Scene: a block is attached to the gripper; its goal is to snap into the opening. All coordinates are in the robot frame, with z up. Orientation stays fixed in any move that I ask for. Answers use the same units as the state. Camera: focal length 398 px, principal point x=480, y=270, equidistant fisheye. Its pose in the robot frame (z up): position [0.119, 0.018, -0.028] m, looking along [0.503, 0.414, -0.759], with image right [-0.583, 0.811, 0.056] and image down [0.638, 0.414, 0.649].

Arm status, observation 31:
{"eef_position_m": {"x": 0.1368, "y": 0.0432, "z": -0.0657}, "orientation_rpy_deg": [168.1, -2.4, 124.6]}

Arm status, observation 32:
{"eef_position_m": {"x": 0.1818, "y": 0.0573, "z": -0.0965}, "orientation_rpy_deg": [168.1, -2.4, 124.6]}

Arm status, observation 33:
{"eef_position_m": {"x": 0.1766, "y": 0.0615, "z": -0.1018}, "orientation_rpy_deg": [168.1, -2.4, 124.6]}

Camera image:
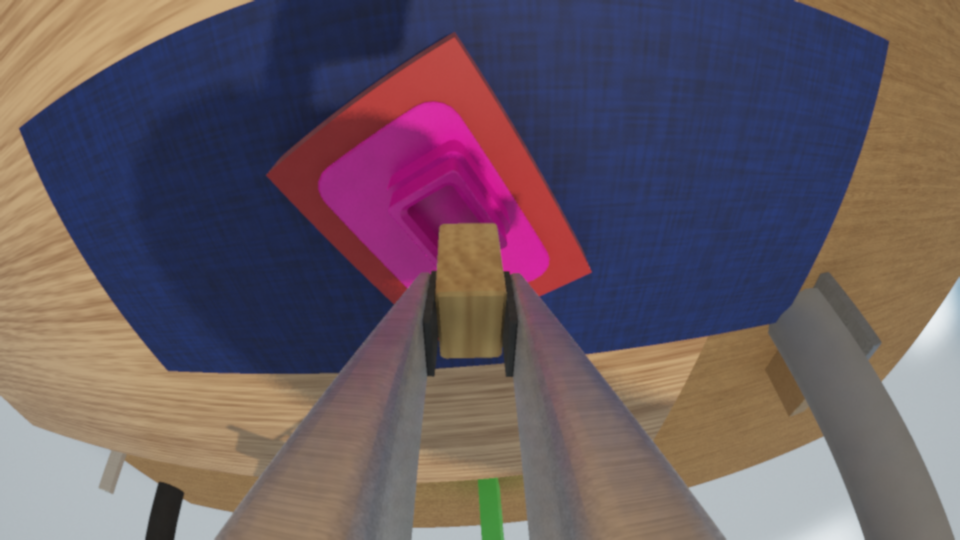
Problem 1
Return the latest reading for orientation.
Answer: [168.1, -2.4, 124.6]

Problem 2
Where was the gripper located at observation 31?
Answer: {"x": 0.1368, "y": 0.0432, "z": -0.0657}
